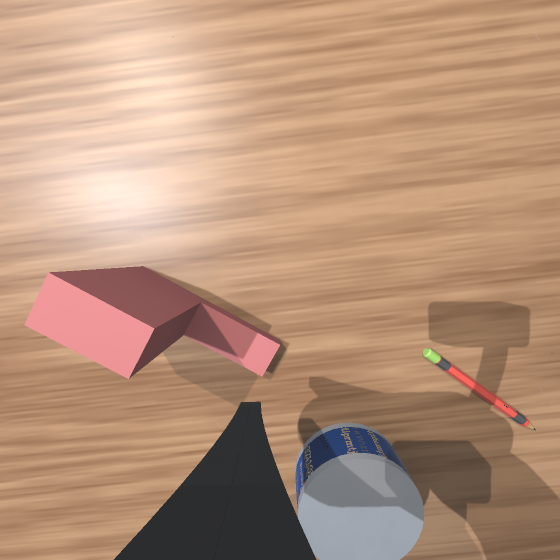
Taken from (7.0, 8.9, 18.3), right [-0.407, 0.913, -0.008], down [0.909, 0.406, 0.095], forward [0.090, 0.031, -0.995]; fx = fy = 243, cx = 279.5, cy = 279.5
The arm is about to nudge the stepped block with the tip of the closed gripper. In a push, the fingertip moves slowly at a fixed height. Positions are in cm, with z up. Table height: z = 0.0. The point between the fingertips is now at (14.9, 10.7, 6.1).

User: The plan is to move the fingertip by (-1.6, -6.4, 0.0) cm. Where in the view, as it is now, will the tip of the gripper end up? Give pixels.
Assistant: (150, 331)

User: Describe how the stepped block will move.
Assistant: It slides along with almost no turn.
